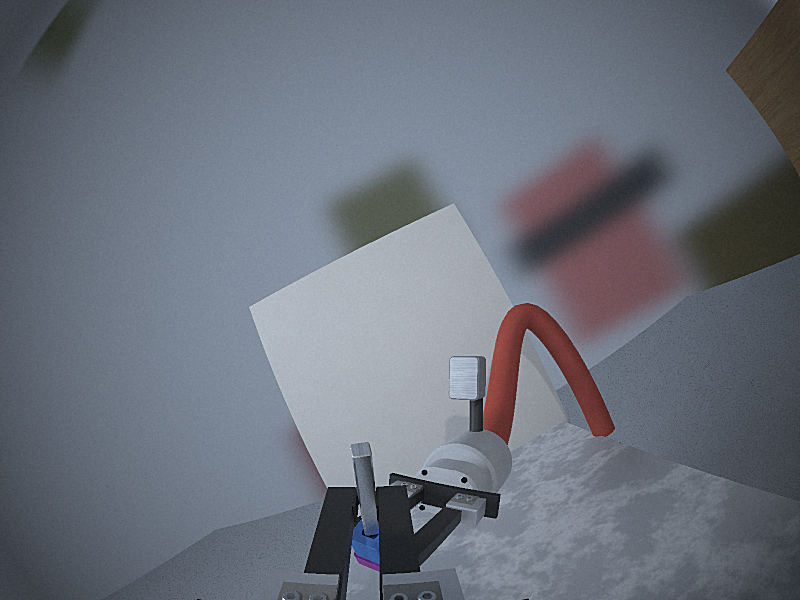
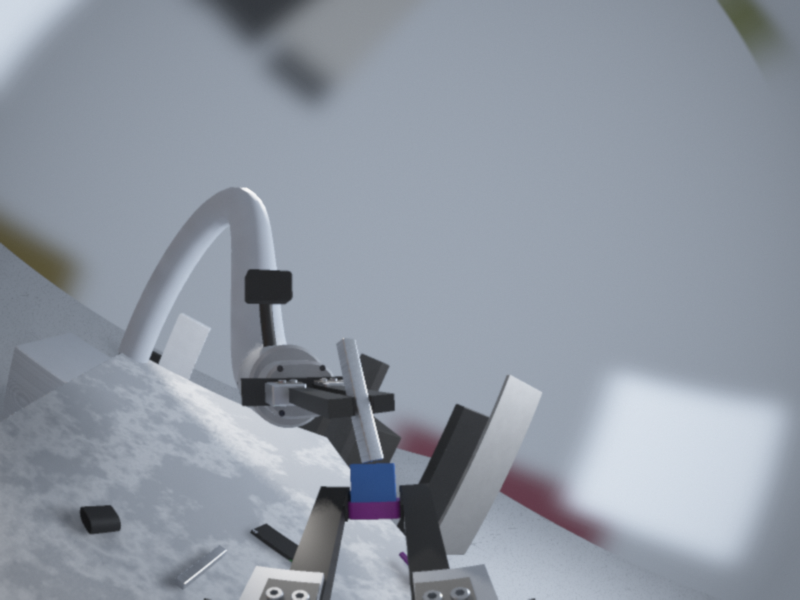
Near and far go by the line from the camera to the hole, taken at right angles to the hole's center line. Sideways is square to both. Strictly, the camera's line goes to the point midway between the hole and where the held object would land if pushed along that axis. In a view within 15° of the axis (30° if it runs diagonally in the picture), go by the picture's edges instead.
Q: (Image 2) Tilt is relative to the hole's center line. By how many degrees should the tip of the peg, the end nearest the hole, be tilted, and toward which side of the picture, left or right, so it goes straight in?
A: 11.3° to the left

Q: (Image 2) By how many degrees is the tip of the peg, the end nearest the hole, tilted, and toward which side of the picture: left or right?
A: 11.3° to the right

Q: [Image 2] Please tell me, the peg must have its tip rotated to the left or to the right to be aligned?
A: To the left.
